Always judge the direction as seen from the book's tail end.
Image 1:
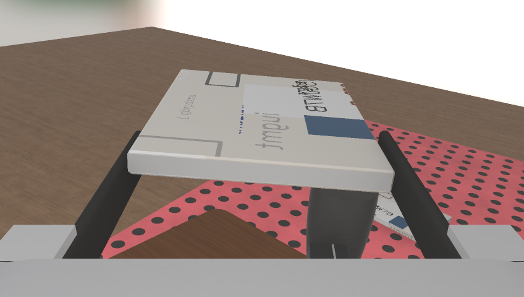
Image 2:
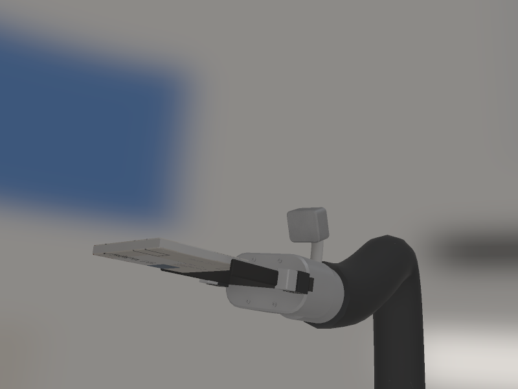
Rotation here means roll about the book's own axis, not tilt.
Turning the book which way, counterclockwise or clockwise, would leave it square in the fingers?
Counterclockwise
